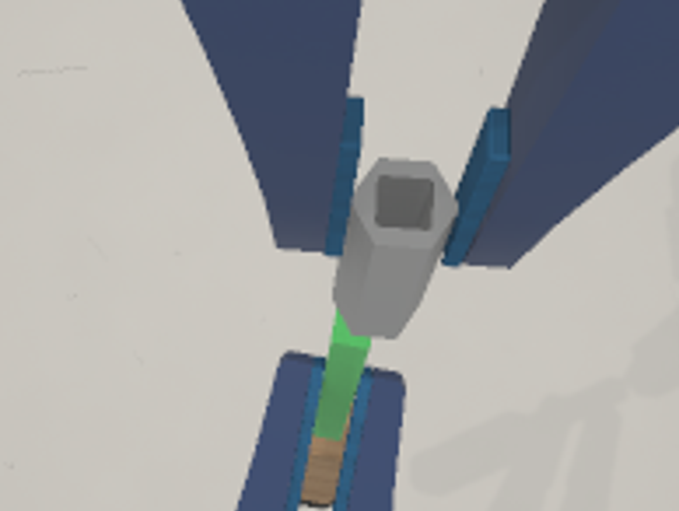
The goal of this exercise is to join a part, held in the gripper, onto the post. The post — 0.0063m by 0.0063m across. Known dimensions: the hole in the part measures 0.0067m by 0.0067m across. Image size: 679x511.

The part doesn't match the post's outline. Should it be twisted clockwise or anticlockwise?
clockwise
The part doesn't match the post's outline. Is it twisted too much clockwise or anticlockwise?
anticlockwise
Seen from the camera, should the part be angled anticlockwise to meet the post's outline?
No
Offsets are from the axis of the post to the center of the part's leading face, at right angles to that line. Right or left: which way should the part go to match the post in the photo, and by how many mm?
Left, 2.2 mm
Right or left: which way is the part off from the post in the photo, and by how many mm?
Right, 2.2 mm
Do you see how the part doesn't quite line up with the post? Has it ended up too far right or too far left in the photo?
It's ended up too far right.
